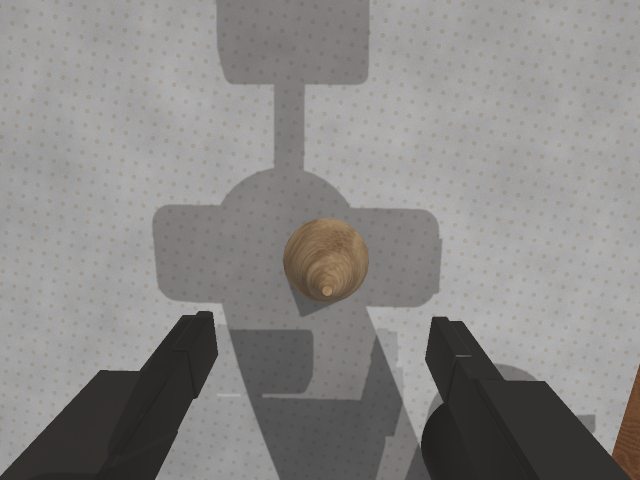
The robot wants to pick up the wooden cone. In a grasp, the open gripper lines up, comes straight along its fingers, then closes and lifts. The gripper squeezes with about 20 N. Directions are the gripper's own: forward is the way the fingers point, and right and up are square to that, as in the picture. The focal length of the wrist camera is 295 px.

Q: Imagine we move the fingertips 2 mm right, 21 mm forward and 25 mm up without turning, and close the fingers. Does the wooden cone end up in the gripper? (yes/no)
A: yes
